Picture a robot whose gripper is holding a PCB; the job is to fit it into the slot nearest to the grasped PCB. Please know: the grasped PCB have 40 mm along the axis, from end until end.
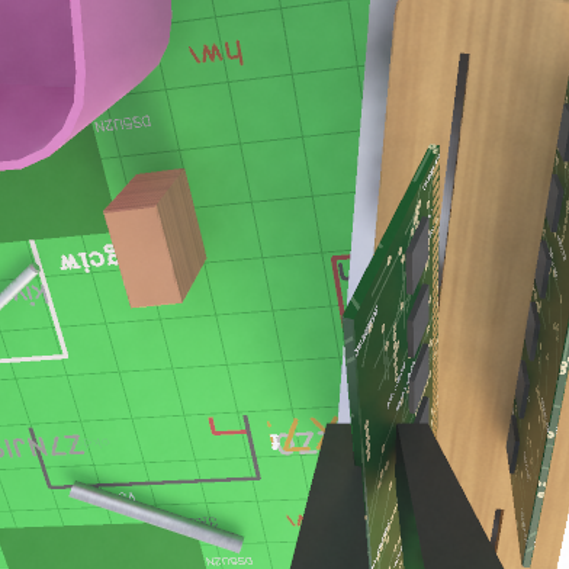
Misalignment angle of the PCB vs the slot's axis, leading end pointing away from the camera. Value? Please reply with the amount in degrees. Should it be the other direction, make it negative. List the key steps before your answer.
Leading end at (434, 339)
30 mm back along its center line: (384, 470)
If it were straight, that would be at (435, 442)
The difference has a component of 37.7 px farther from the camera
At about 5.12 px/mm, that's 37.7 / 5.12 = 7.4 mm
Its rear end leans asin(7.4 / 30) = 14° that way, so its leading end points closer to the camera
Answer: -14
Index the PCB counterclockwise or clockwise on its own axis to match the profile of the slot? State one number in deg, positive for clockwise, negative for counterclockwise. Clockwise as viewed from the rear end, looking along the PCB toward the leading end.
+4
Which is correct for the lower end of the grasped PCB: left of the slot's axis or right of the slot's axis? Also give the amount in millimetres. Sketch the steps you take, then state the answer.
Leading end at (434, 339), slot at (439, 264)
Gap along the axis ≈ 20.1 mm
Pushed straight in, it lands at (433, 288)
Its miss has a component of 6.3 px left
Scale that way ≈ 4.82 px/mm
Offset = 6.3 / 4.82 = 1.3 mm
Answer: Left, 1.3 mm
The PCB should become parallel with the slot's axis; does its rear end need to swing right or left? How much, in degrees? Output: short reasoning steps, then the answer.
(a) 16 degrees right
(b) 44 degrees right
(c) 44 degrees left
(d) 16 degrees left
Leading end at (434, 339)
30 mm back along its center line: (384, 470)
If it were straight, that would be at (435, 442)
The difference has a component of 52.3 px left
At about 6.31 px/mm, that's 52.3 / 6.31 = 8.3 mm
Its rear end leans asin(8.3 / 30) = 16° that way, so its leading end points right
Answer: a
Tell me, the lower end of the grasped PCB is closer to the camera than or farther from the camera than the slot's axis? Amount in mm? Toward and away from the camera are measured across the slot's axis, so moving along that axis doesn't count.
Farther, 5.7 mm
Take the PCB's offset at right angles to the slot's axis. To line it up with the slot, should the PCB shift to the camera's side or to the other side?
the camera's side
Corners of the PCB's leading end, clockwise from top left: (430, 154), (440, 156), (437, 475), (429, 473)
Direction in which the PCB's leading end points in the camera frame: [0.36, -0.57, 0.74]
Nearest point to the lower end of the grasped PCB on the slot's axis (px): (440, 313)
